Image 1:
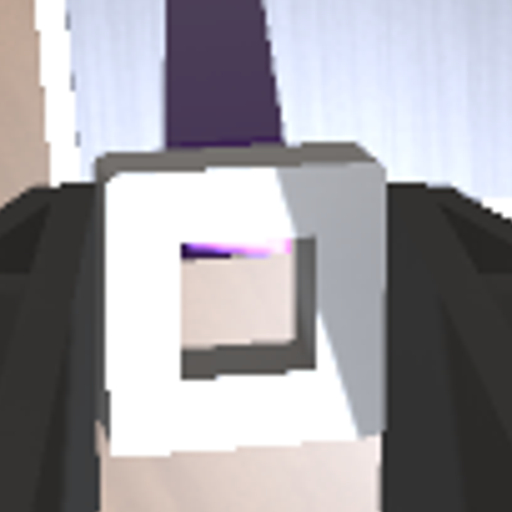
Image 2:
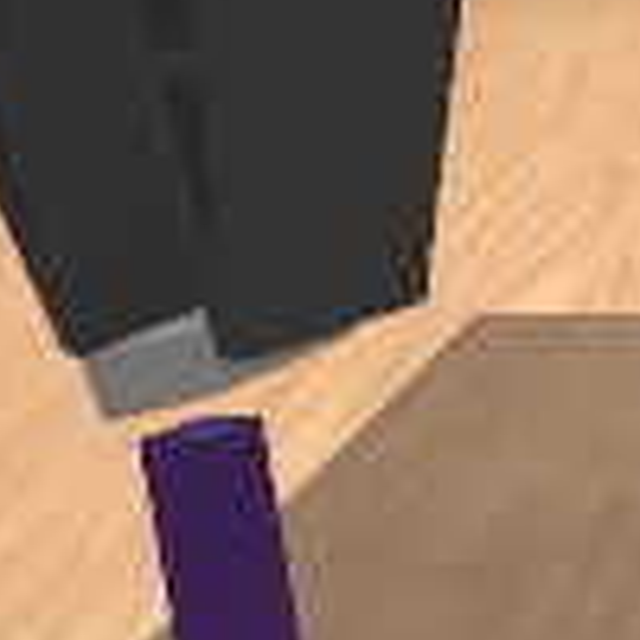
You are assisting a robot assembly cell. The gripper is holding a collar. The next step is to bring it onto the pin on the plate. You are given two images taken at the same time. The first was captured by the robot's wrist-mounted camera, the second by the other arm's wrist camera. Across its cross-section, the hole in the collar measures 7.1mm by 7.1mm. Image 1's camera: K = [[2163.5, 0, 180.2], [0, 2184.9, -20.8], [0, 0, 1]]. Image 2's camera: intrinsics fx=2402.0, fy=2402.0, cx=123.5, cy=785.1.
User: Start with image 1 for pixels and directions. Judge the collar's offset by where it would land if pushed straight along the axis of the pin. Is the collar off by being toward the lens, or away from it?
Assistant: Away from the lens, 3 mm.
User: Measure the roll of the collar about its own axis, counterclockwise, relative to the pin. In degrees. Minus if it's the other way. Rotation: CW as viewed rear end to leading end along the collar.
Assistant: -4
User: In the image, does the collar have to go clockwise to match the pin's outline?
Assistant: No.
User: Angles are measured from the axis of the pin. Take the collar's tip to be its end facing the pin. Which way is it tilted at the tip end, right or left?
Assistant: left
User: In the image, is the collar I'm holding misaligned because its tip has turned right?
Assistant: No
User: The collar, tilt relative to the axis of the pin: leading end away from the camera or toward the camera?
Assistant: away
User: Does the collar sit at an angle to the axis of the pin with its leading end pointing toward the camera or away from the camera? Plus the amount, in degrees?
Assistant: away, 3°
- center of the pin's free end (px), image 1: x=227, y=199
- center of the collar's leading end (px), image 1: x=228, y=279
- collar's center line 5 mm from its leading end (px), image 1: x=248, y=308
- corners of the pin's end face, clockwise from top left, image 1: x=161, y=144, x=284, y=135, x=292, y=253, x=170, y=261
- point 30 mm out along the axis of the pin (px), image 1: x=242, y=444
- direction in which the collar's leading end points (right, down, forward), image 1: [-0.19, -0.15, 0.97]
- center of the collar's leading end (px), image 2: x=229, y=378
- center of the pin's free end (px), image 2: x=200, y=428
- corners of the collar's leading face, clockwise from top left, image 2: x=100, y=425, x=239, y=362, x=361, y=331, x=217, y=396
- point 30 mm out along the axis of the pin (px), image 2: x=125, y=3
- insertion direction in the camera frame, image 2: [0.18, 0.92, 0.34]
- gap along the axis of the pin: 3 mm
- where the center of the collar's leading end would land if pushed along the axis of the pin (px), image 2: x=235, y=416
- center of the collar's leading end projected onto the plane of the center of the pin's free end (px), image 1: x=227, y=261
